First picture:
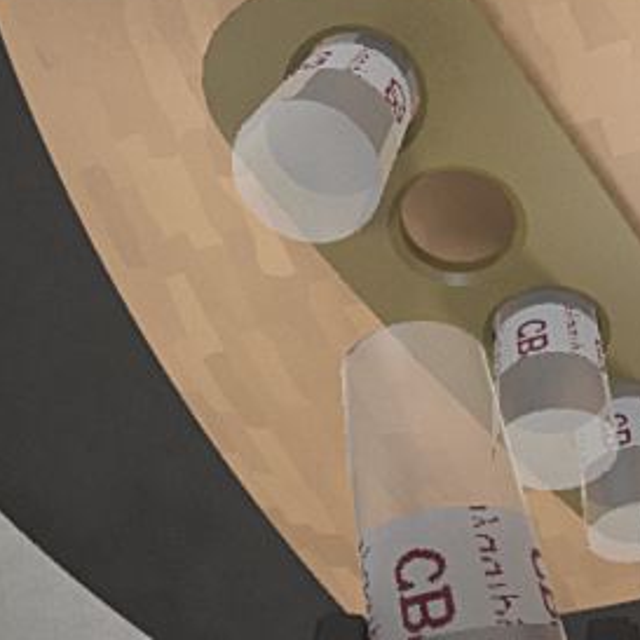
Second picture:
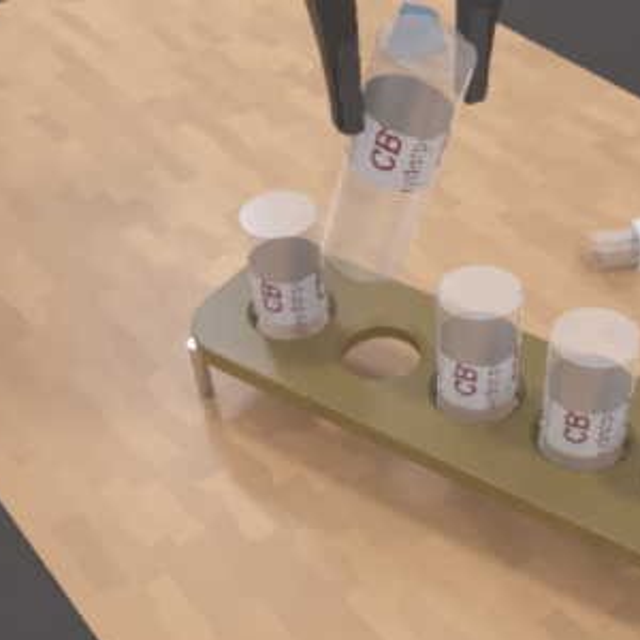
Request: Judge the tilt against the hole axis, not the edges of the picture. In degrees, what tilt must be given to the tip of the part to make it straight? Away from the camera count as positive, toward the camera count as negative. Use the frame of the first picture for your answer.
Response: +10°
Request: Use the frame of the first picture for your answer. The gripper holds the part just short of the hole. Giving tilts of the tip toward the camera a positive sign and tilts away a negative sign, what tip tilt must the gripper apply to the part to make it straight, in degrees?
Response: -10°
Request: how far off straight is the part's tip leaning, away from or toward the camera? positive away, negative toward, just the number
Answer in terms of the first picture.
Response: -10°
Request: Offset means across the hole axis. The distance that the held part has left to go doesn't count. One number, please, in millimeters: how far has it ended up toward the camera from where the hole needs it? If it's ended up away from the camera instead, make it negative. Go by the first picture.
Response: -4 mm
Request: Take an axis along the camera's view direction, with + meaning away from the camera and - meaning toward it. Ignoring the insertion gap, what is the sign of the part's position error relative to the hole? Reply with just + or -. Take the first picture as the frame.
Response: +
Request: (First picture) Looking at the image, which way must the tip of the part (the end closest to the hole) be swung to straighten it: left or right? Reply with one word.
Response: right
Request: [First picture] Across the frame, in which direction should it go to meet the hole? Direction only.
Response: right
